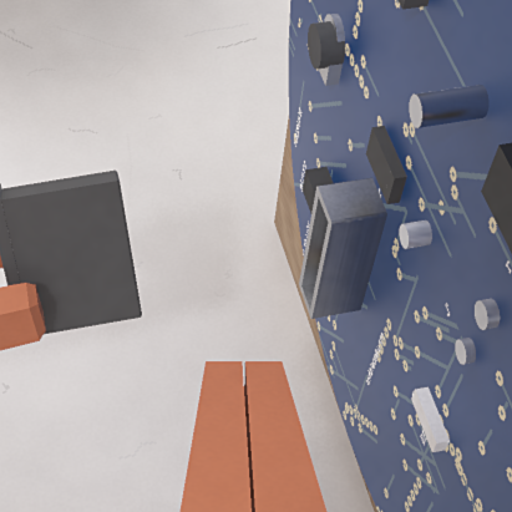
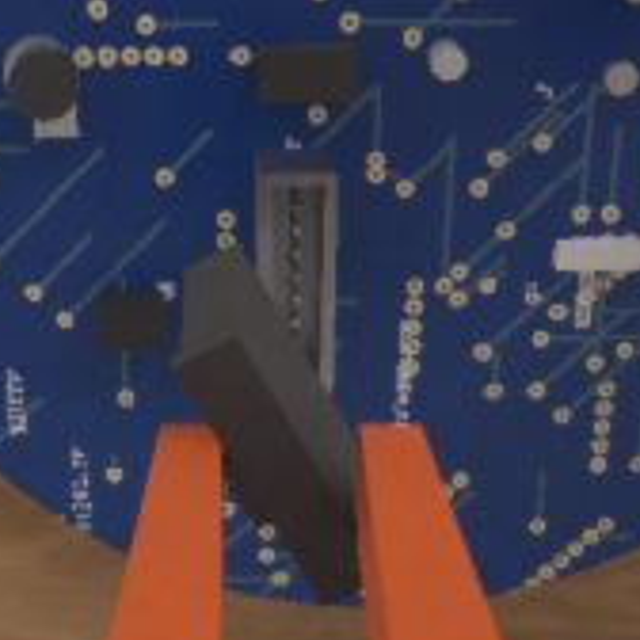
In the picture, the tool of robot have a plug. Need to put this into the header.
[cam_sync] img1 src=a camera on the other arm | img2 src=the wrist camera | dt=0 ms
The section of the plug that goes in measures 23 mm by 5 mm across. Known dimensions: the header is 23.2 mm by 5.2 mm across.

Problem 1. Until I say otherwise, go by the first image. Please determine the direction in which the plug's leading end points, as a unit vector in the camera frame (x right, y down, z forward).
[0.98, -0.18, 0.07]

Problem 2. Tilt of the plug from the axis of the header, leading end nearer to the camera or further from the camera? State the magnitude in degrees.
4.3° nearer

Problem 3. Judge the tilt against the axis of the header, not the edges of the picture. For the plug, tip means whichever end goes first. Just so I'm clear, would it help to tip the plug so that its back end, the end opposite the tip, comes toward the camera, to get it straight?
Yes

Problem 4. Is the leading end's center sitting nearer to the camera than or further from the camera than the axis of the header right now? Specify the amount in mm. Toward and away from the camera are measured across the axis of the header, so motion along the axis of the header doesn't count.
2 mm nearer

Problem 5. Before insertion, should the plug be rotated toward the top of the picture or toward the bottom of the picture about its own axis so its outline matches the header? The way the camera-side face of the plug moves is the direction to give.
Down

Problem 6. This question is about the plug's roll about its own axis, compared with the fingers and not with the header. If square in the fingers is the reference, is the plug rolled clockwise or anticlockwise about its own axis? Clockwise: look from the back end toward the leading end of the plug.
Anticlockwise

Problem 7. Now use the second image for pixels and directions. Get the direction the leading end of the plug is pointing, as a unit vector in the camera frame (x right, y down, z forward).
[0.00, -0.50, 0.87]

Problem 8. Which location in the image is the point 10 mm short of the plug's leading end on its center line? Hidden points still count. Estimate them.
(279, 417)

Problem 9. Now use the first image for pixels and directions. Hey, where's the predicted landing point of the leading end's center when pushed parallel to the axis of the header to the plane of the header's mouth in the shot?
(310, 215)

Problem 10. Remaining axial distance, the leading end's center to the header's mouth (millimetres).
29 mm

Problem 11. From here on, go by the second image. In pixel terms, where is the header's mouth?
(297, 294)

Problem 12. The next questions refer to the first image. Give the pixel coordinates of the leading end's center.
(130, 245)

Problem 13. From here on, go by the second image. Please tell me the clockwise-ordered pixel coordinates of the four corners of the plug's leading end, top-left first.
(185, 266), (237, 239), (363, 449), (313, 473)

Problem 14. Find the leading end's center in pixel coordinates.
(276, 360)

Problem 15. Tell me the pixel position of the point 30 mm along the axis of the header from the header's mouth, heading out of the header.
(323, 419)

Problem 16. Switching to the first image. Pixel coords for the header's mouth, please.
(314, 256)

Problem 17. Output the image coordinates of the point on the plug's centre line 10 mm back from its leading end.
(66, 255)

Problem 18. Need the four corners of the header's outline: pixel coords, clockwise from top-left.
(318, 196), (328, 222), (310, 310), (301, 285)

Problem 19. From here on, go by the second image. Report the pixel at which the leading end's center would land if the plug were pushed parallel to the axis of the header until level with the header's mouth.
(257, 245)

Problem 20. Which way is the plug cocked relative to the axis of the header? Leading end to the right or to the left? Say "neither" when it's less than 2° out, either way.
Right

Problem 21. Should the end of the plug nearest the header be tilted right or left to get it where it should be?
left

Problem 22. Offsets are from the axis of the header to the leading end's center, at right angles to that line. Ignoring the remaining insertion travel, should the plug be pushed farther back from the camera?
Yes.

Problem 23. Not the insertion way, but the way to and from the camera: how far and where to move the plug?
6 mm farther from the camera
